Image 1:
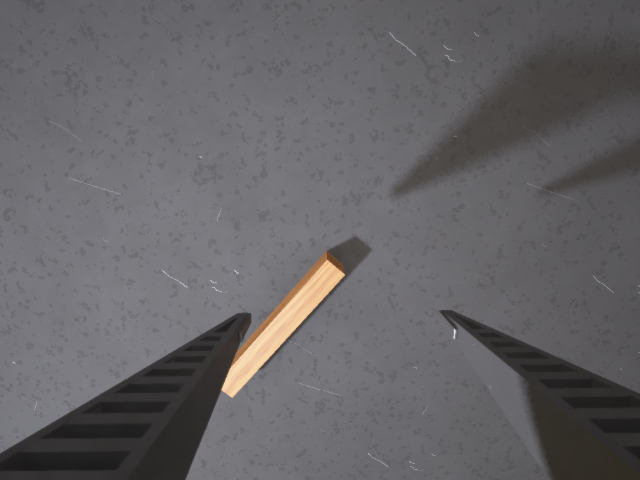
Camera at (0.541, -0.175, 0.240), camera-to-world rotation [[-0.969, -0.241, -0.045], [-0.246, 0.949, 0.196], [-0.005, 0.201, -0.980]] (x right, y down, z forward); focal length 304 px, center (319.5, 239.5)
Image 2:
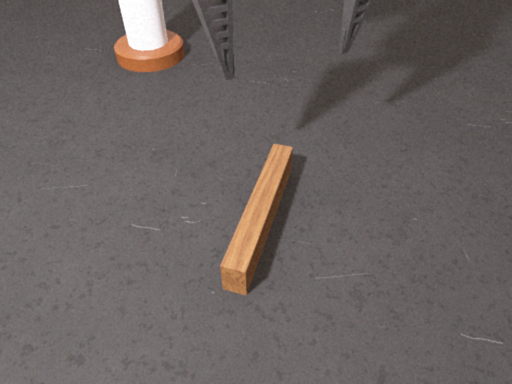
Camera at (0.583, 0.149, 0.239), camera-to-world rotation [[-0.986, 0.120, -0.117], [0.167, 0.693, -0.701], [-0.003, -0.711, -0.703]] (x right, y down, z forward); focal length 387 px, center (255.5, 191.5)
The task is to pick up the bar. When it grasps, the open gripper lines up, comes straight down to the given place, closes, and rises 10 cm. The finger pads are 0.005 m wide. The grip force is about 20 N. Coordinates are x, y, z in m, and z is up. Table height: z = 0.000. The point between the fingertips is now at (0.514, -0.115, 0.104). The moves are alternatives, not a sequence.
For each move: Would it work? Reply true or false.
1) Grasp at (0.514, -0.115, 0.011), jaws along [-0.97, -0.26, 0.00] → false
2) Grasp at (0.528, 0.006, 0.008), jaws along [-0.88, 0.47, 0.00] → false
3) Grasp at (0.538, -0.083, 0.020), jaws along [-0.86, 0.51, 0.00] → true
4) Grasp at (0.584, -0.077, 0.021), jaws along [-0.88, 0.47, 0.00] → false
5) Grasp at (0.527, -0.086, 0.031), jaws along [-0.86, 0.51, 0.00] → false
